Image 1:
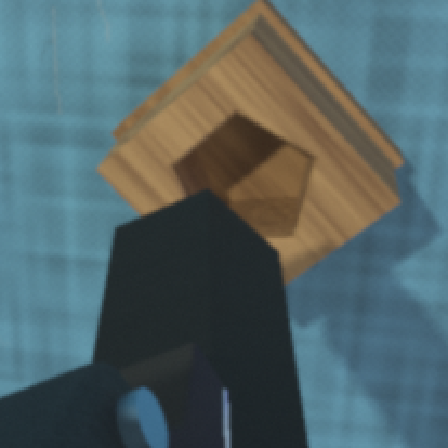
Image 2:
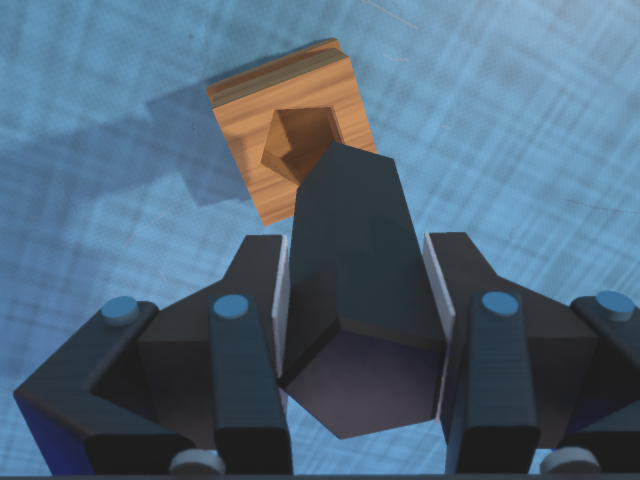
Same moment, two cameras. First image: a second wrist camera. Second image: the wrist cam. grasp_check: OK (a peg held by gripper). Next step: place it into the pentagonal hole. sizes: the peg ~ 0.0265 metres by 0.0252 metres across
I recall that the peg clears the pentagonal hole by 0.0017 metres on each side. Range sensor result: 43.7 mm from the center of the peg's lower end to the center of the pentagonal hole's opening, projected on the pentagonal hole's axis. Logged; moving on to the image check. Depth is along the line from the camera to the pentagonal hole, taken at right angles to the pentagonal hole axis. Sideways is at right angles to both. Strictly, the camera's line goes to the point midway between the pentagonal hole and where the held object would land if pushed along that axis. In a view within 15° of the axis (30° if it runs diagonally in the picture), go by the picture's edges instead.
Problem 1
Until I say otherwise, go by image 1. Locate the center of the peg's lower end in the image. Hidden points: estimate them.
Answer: (193, 257)
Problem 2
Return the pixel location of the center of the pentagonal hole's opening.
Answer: (244, 185)
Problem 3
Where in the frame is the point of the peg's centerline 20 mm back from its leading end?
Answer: (191, 338)
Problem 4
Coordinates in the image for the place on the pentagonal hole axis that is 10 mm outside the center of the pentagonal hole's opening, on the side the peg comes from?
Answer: (239, 204)
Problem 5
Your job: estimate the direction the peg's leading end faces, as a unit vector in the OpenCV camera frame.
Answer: [0.02, -0.47, 0.88]
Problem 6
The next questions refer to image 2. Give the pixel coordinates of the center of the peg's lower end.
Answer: (349, 186)
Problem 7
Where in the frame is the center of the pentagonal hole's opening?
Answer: (304, 147)
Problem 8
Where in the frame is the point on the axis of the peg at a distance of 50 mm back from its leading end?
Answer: (359, 306)
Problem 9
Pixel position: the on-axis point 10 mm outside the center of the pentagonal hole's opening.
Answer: (308, 156)
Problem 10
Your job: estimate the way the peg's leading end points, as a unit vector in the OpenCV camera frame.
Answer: [0.01, -0.53, 0.85]
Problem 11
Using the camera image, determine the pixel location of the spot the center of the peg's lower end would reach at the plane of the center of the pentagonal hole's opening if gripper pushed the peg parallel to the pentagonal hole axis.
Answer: (321, 140)
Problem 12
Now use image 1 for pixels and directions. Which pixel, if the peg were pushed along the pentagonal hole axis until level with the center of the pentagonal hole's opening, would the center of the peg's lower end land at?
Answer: (224, 164)
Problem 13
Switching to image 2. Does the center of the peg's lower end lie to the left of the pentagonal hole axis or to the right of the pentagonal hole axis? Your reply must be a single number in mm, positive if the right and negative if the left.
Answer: 6.3
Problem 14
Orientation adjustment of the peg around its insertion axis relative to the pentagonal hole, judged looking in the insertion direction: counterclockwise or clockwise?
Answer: counterclockwise
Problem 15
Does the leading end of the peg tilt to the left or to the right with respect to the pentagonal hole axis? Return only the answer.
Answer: right
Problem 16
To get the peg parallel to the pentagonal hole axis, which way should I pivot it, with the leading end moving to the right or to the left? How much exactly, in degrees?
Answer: left, 11°
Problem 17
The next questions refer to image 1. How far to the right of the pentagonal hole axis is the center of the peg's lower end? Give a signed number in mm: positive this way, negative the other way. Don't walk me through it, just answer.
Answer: -5.4
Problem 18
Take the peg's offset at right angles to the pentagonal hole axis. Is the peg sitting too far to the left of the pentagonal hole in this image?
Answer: Yes
